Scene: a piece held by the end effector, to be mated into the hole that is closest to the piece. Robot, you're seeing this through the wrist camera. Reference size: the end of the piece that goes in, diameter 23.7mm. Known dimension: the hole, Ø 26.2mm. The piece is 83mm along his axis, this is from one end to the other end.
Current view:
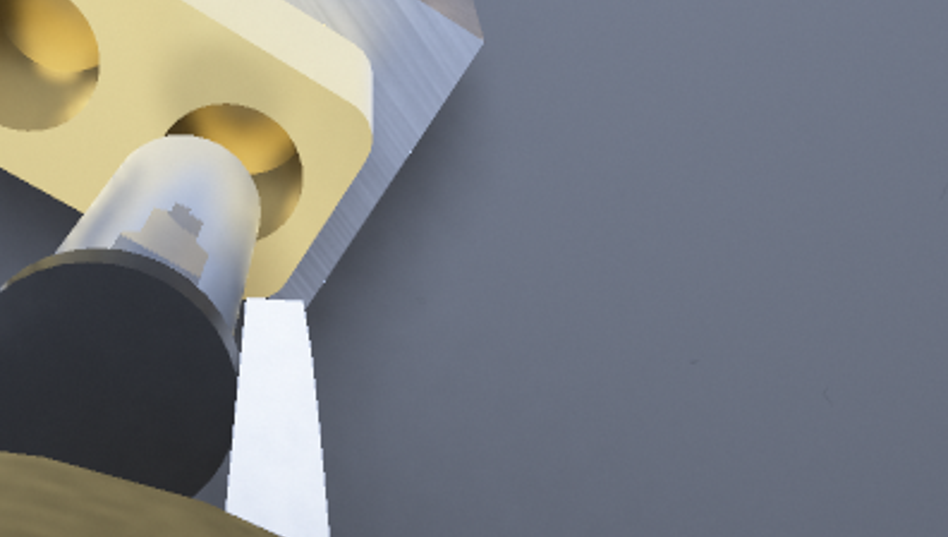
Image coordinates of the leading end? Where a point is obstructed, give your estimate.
(184, 209)
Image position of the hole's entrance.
(228, 175)
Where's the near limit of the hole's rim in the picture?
(248, 107)
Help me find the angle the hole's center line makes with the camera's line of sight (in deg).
21 deg
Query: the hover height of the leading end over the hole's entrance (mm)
28.6 mm
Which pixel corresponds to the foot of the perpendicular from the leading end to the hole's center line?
(212, 238)
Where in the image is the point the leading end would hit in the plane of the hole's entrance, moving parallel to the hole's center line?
(204, 149)
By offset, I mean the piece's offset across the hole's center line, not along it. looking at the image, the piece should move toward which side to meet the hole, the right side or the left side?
the right side
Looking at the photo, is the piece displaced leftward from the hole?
Yes
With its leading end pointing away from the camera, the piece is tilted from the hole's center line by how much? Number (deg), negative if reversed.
8
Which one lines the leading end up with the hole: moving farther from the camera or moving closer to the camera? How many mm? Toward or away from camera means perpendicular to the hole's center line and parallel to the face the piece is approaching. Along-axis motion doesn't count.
Farther, 3.5 mm
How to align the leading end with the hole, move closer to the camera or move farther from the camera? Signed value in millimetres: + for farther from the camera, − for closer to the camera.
3.5
